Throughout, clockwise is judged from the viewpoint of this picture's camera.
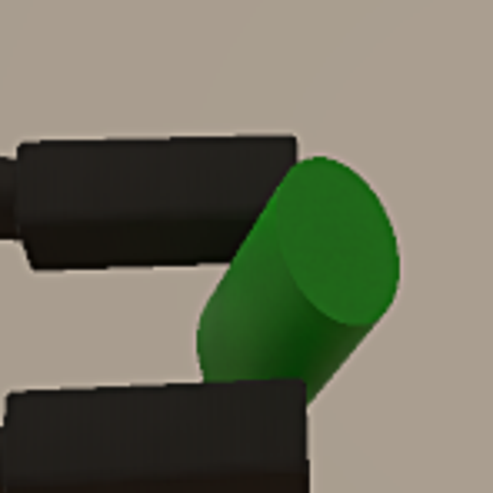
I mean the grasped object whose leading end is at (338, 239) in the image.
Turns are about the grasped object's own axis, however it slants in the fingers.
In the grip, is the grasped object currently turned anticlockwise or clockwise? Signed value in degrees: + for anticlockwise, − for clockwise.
+12
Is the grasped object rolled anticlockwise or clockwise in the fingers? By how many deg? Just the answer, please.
12 deg anticlockwise
